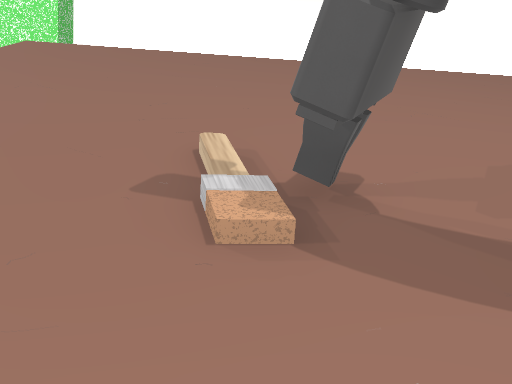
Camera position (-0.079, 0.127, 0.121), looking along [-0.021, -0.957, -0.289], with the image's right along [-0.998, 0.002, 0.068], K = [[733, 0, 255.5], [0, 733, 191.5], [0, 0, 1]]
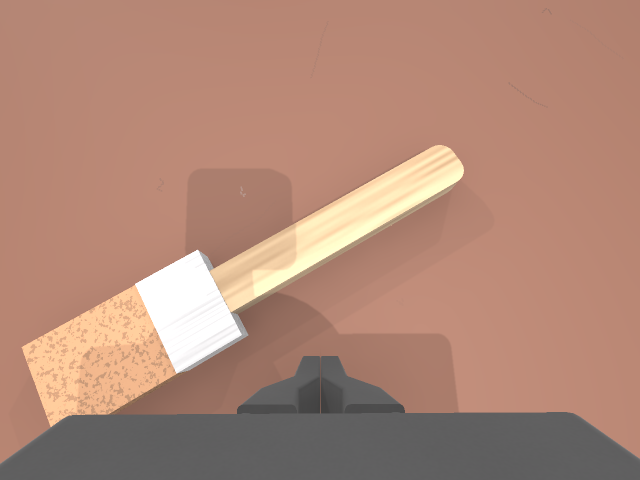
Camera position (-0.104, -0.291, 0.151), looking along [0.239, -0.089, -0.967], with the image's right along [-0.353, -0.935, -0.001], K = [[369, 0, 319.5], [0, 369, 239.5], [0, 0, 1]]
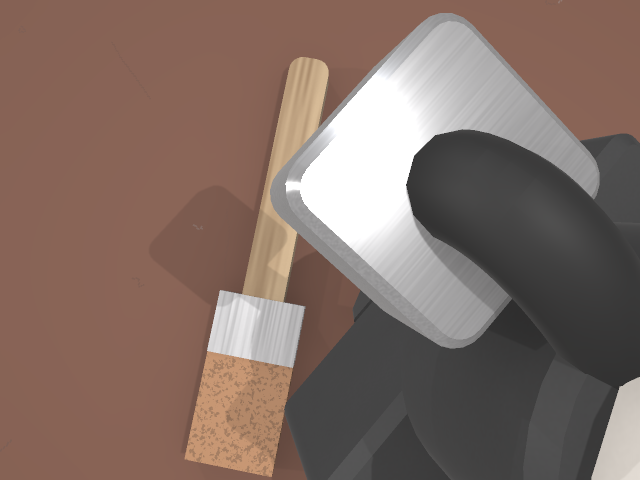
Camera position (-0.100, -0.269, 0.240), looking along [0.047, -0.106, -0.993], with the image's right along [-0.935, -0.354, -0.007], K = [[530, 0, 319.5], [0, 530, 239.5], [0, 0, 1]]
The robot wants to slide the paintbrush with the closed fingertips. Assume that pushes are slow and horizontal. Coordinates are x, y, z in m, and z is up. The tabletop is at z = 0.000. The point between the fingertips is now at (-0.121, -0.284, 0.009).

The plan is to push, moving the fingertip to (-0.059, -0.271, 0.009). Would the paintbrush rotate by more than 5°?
Yes.

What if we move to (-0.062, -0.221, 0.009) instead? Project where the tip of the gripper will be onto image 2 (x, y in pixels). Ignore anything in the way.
(112, 297)
